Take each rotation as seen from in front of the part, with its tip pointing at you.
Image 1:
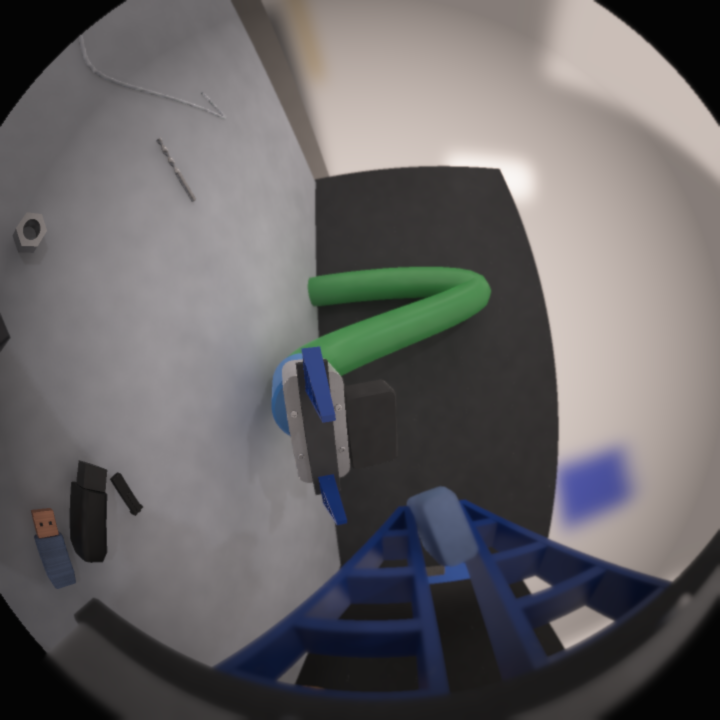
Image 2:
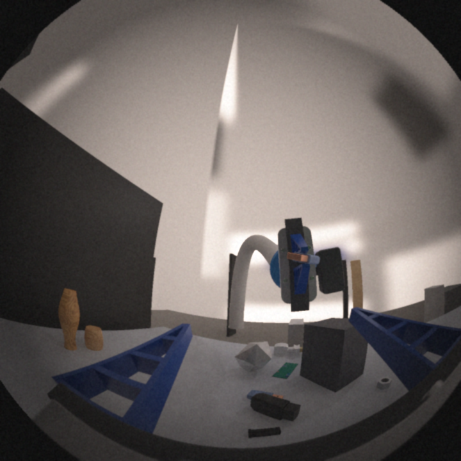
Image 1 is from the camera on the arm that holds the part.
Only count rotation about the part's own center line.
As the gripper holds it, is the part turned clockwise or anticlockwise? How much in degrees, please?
clockwise, 18°

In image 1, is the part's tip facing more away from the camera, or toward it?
away

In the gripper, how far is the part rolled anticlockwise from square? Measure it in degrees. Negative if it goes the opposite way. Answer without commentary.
-18
